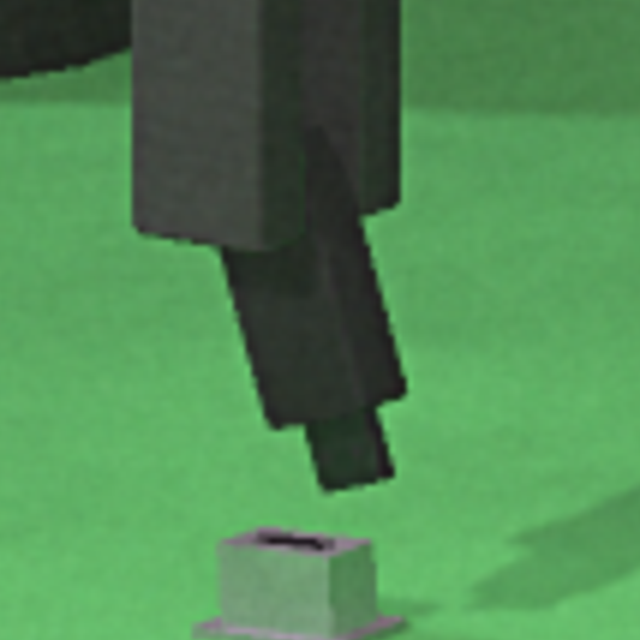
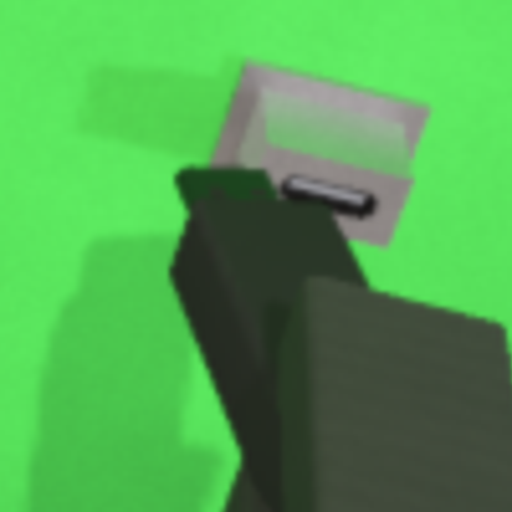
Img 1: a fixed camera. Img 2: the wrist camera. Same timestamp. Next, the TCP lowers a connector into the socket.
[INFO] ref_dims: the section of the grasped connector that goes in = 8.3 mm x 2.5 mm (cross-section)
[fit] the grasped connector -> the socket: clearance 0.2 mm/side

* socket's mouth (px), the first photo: [295, 541]
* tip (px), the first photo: [358, 485]
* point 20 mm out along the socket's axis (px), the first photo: [284, 337]
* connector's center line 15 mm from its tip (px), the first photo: [316, 331]
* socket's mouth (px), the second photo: [328, 197]
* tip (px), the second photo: [221, 177]
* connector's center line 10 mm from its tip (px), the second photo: [260, 264]
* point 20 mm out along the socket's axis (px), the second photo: [354, 362]
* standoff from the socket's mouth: 8 mm
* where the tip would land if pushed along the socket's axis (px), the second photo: [216, 118]
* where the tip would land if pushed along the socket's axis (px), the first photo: [362, 566]

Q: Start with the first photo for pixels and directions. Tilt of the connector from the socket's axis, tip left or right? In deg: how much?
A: 12° right

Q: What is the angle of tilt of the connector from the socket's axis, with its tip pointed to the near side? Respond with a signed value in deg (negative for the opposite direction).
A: 10

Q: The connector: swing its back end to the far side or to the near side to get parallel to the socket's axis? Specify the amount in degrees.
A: 10° to the near side

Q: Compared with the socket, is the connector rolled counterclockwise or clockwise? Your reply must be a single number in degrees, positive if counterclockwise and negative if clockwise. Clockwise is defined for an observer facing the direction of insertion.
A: 1

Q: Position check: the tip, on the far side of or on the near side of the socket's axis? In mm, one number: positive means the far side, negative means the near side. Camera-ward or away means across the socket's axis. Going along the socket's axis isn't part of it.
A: -11

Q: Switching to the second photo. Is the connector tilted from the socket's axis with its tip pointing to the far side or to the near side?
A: near side

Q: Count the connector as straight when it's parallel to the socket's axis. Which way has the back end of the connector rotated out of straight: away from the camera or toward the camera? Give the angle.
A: Away from the camera, 6°
